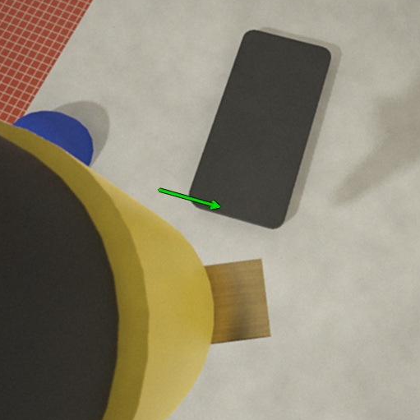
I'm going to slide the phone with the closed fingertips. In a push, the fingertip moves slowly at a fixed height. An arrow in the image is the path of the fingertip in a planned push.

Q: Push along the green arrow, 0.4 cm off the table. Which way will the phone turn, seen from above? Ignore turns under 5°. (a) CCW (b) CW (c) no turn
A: a

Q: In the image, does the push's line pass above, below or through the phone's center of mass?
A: Below it

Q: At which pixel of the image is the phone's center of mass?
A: (263, 125)

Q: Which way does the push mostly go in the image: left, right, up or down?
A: right

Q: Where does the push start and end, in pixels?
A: From (159, 189) to (218, 206)
